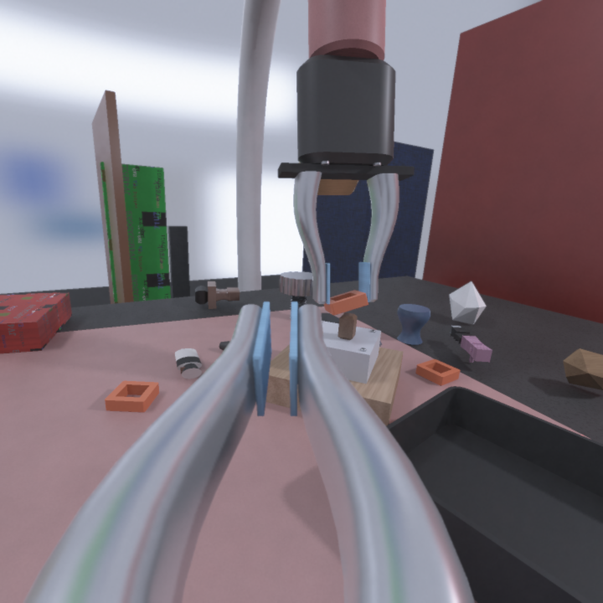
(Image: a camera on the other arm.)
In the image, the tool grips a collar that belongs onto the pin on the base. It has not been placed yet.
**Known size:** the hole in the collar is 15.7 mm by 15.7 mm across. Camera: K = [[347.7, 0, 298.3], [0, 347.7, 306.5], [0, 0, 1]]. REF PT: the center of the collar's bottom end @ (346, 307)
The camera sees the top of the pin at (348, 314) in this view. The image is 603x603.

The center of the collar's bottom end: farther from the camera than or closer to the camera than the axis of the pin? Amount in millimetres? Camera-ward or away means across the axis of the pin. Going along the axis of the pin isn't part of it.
Can't tell exactly from this view: probably between 10.0 mm closer and 1.0 mm farther. I'd look again from closer, or from another side.

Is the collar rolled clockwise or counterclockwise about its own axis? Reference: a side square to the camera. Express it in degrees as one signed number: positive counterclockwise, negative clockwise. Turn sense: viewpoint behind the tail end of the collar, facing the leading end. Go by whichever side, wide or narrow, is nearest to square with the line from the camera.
14

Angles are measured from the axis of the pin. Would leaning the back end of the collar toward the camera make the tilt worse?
No

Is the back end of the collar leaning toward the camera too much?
No

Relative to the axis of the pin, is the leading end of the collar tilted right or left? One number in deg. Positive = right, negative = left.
19

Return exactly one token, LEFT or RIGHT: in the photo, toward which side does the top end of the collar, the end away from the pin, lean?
LEFT

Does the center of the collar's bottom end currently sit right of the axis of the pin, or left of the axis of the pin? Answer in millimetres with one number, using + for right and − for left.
-2.3

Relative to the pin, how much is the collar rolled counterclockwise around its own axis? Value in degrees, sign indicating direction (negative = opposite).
31

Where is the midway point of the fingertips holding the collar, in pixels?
(344, 301)

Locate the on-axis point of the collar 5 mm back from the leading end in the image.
(344, 300)

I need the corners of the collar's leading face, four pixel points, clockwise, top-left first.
(325, 310), (357, 300), (369, 304), (333, 315)

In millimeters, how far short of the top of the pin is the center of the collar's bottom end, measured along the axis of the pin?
5.6 mm

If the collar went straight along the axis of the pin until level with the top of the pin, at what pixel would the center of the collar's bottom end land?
(345, 315)

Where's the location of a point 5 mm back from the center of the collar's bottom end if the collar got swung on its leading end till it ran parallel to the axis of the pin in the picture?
(346, 300)

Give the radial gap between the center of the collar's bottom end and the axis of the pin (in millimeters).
3.5
